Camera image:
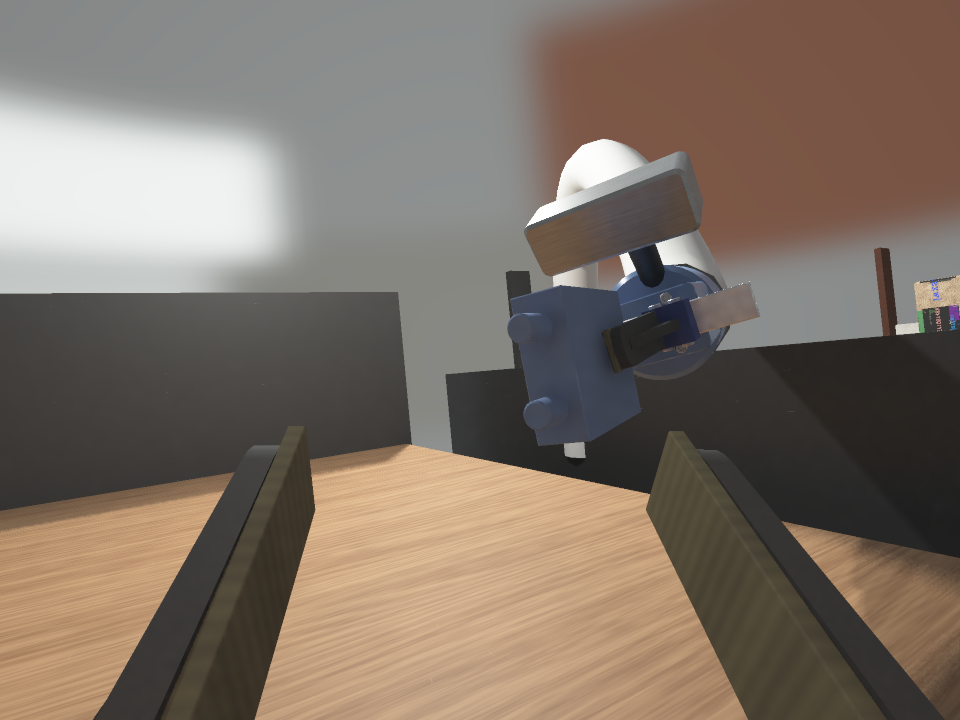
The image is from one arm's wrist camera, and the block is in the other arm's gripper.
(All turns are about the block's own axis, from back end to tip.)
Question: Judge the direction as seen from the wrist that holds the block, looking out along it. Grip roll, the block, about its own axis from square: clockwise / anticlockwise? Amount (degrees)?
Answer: 5 degrees anticlockwise
